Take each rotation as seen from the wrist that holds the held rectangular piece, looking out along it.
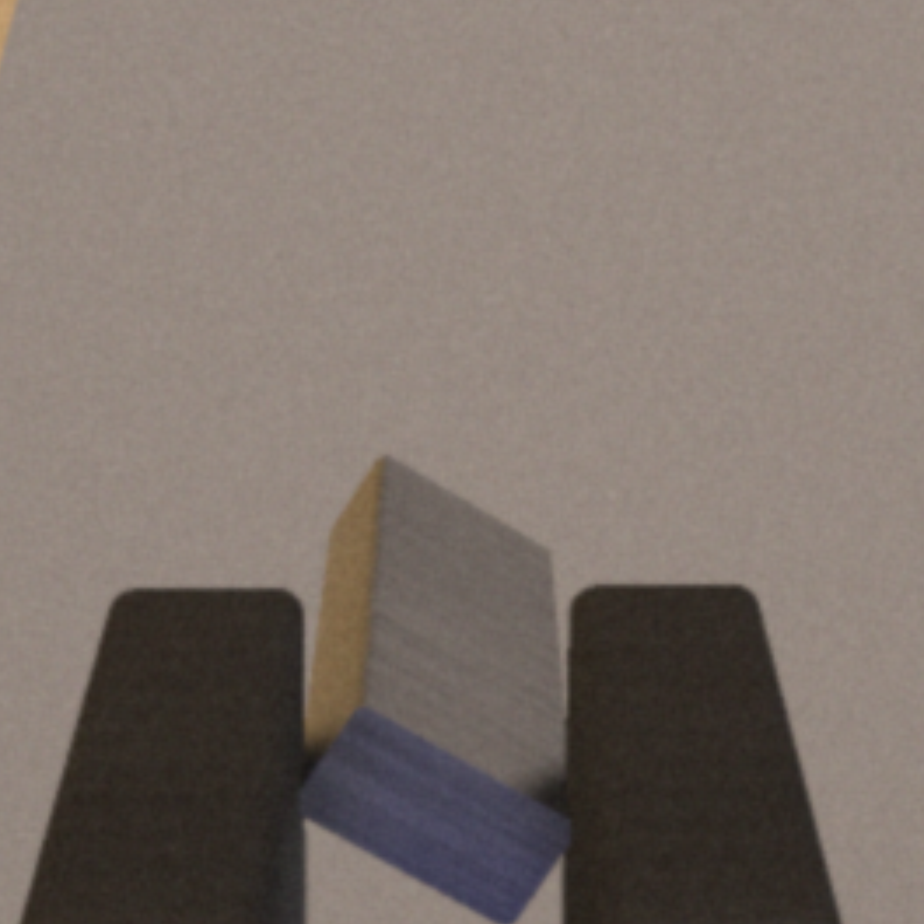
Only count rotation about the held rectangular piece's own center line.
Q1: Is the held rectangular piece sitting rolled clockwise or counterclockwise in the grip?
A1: clockwise
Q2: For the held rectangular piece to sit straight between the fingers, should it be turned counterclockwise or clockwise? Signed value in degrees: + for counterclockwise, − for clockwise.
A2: 31.7
